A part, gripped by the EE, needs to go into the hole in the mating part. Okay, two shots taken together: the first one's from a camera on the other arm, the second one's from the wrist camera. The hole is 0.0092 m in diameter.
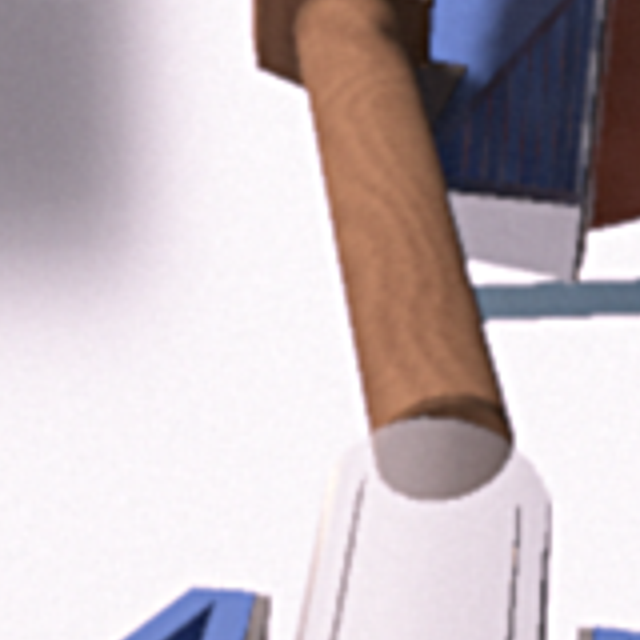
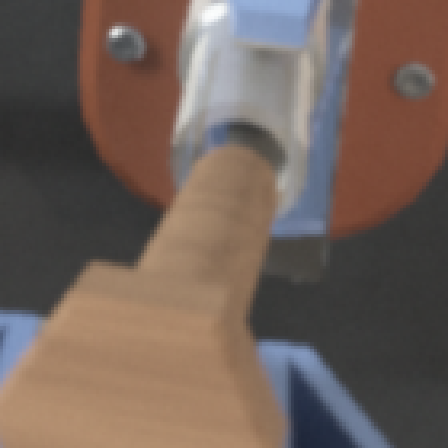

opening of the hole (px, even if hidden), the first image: x=437, y=512
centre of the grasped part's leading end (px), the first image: x=446, y=453
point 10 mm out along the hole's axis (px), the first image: x=452, y=392
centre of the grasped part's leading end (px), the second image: x=233, y=192
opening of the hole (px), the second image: x=238, y=165
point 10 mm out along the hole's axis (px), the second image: x=230, y=223
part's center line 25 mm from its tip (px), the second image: x=196, y=280
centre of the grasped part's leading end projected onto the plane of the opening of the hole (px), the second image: x=237, y=166
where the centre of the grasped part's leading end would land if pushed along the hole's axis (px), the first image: x=439, y=511
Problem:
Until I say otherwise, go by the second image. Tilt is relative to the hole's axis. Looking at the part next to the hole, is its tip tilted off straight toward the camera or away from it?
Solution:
Its tip is tilted off away from the camera.
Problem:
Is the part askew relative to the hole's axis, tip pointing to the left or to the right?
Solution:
right
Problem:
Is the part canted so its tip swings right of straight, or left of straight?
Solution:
Right
